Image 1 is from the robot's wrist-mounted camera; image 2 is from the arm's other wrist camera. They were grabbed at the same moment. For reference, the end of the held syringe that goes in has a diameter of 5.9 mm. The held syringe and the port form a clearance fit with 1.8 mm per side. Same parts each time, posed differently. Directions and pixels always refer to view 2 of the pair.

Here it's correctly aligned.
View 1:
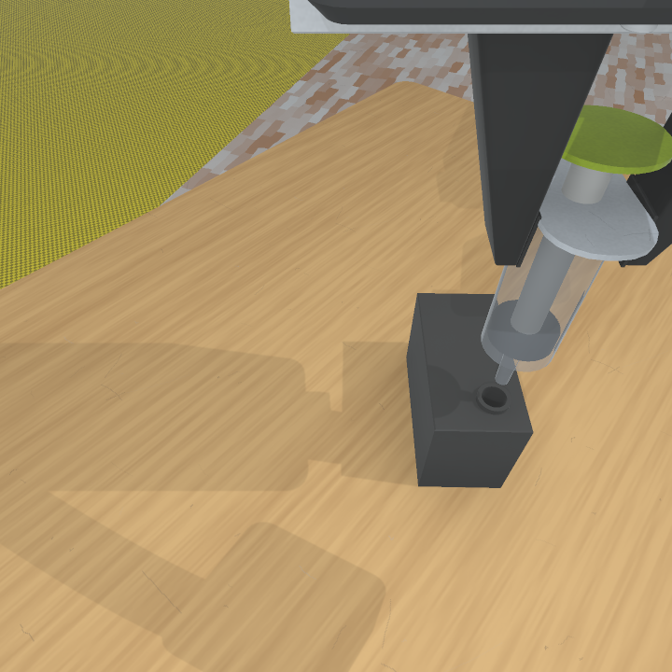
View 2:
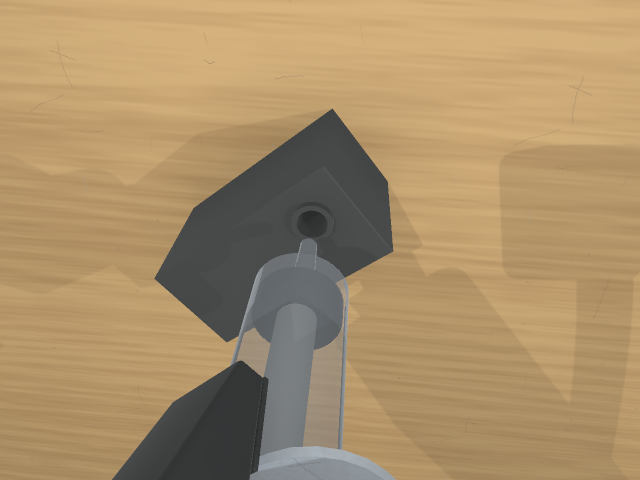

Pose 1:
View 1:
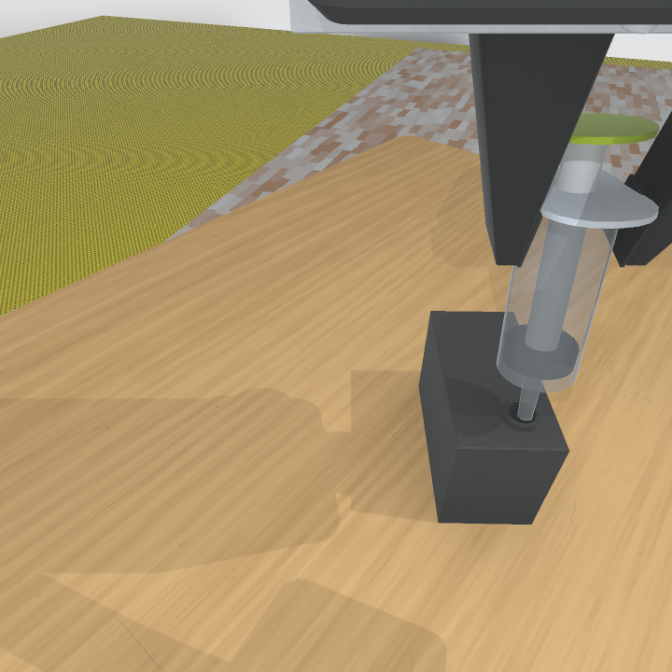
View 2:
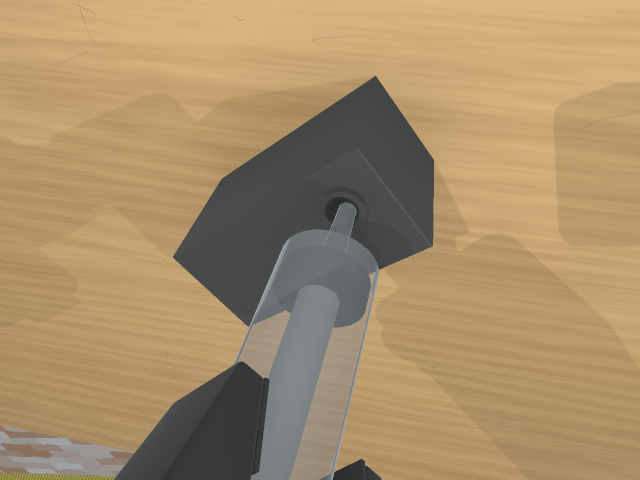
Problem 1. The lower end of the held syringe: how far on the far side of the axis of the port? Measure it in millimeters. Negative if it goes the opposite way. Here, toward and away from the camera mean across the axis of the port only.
-2
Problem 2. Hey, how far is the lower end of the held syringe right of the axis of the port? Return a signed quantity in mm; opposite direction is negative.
1
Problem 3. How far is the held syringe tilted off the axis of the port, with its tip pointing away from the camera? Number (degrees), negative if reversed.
-7
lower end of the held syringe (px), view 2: (347, 209)
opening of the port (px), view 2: (341, 212)
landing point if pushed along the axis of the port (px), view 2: (347, 208)

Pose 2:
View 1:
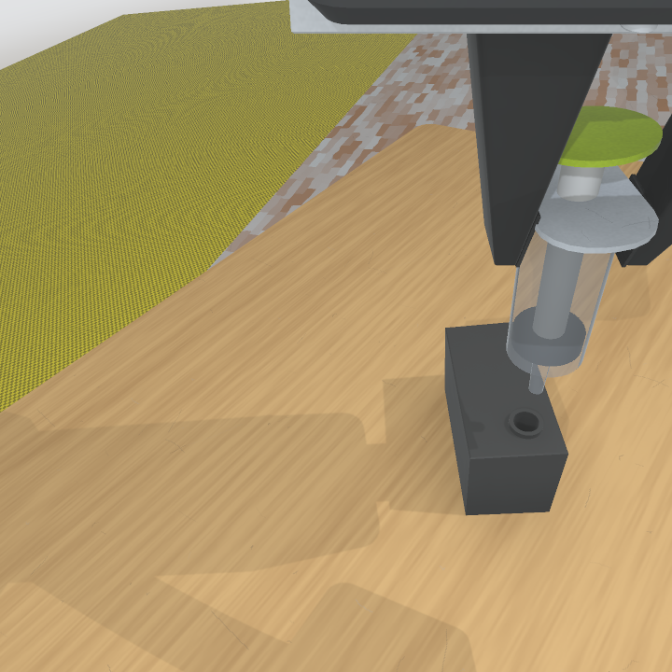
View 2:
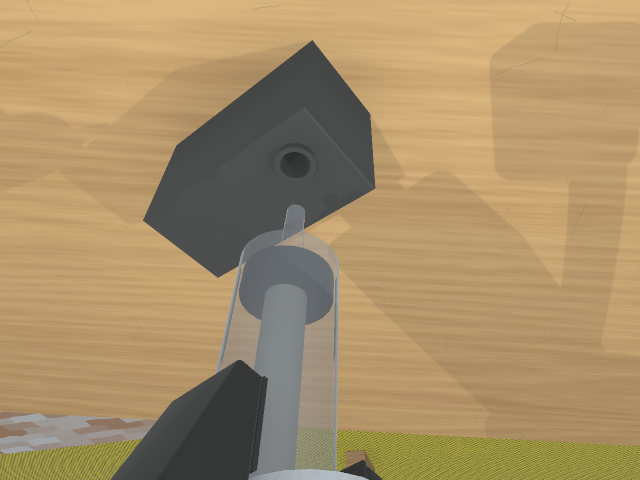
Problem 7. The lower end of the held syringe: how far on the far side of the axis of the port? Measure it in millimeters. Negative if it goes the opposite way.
-2
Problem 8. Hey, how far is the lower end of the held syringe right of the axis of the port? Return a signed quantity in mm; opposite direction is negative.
2
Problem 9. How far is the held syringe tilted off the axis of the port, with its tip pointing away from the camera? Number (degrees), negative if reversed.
0
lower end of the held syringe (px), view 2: (295, 211)
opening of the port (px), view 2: (295, 165)
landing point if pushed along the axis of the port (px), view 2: (301, 161)

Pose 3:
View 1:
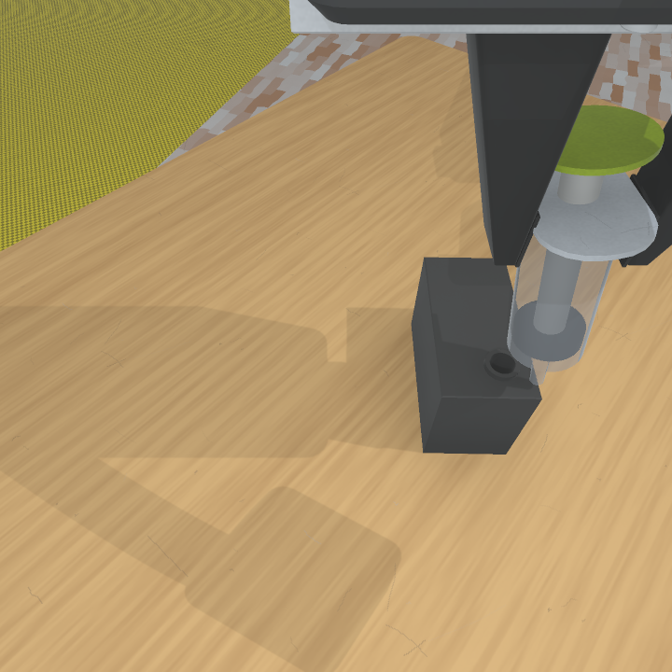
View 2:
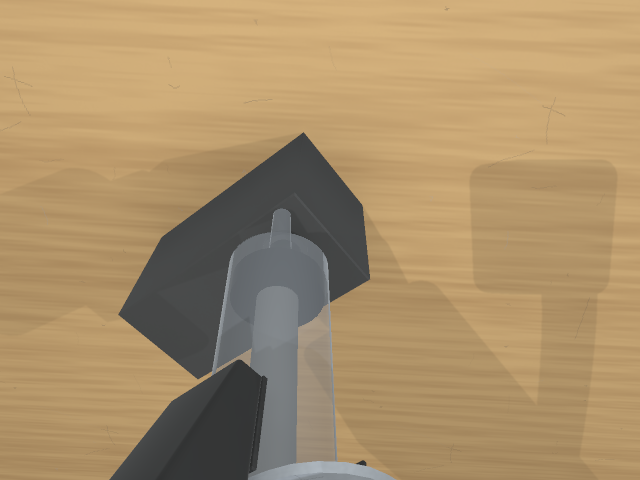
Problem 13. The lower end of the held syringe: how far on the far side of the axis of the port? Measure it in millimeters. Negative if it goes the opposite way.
-13
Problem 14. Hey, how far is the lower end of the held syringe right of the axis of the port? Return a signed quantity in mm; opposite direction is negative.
-2
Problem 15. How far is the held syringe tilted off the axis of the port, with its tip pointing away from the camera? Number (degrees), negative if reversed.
-10
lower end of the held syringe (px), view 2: (281, 215)
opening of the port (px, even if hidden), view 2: (284, 253)
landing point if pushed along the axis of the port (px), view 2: (282, 213)
